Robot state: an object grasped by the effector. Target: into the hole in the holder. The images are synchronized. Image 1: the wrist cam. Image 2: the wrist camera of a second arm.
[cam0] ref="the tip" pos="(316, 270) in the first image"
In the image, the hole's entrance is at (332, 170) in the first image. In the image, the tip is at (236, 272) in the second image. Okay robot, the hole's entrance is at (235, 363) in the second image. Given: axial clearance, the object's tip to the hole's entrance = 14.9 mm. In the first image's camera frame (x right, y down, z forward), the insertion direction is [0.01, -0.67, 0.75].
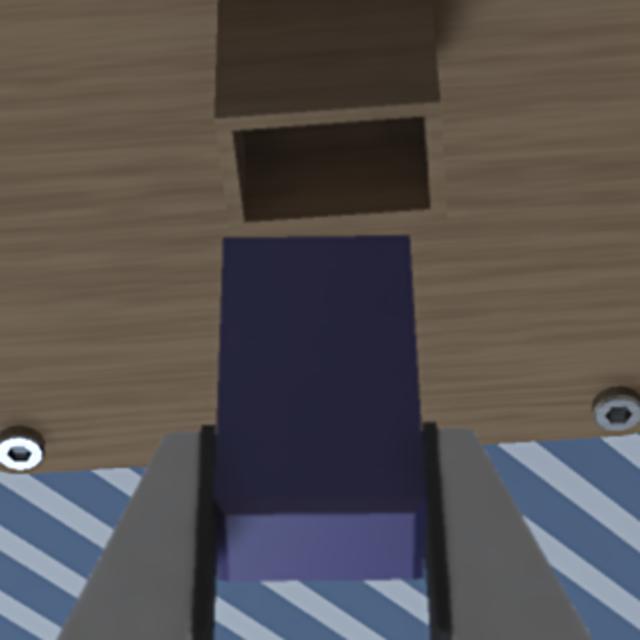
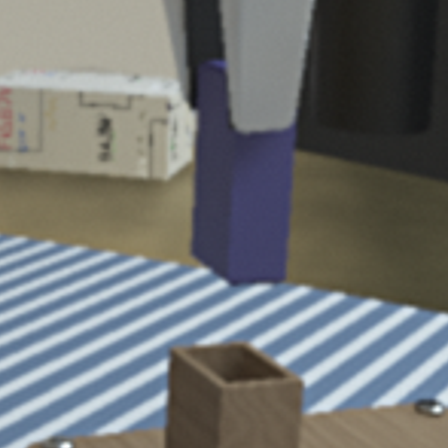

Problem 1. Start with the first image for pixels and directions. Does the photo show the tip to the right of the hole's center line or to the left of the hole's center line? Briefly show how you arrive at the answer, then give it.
Tip at (316, 270), hole at (332, 170)
Gap along the axis ≈ 14.9 mm
Pushed straight in, it lands at (314, 159)
Its miss has a component of 18.4 px to the left
Scale that way ≈ 11.17 px/mm
Offset = 18.4 / 11.17 = 1.6 mm
=> Left

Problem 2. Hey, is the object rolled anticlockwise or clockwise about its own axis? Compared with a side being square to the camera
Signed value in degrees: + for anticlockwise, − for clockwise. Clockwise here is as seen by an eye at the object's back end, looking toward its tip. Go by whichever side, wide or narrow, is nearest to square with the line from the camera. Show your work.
Across its tip, its midline runs from (235, 271) to (398, 269)
Square to the camera, that would run from (235, 271) to (398, 269)
So it's rolled about 0°
=> 0

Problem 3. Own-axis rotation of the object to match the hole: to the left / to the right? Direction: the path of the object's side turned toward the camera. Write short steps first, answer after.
Across its tip, its midline runs from (235, 271) to (398, 269)
Matched to the hole, that would run from (235, 275) to (398, 265)
So it's rolled about 4° to the right
=> Left

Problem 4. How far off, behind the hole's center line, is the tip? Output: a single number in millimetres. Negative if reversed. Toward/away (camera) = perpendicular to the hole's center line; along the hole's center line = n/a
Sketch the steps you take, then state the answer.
The first image: tip at (316, 270), hole at (332, 170)
The second image: tip at (236, 272), hole at (235, 363)
Let g be the gap along the axis, d the offset away from the first image's camera, and s the offset to the right in the first image
s ≈ -1.6 mm
In the first image it looks 8.4 mm out along the axis: 0.63 g + 0.77 d + 0.01 s = 8.4
In the second image it looks 13.5 mm out along the axis: 0.95 g + 0.12 d + 0.29 s = 13.5
Solving: g = 14.9 mm, d = -1.2 mm
=> -1.2

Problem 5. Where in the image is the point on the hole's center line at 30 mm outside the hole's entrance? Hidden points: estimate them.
(340, 408)

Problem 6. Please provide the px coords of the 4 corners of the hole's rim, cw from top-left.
(231, 130), (425, 116), (431, 209), (244, 222)

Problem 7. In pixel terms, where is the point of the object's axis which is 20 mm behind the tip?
(319, 442)

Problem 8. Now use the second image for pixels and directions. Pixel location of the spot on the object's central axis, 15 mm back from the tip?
(242, 174)

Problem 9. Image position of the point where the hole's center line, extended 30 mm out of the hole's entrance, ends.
(246, 170)

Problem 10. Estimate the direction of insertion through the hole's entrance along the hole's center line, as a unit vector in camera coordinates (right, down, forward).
[-0.01, 0.90, 0.43]

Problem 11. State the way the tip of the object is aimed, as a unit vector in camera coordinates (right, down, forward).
[-0.01, 0.90, 0.43]

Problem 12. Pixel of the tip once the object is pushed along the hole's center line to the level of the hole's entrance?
(231, 366)

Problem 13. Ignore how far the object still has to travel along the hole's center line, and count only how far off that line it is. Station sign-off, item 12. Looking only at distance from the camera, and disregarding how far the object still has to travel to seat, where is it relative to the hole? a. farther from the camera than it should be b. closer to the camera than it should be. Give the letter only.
b
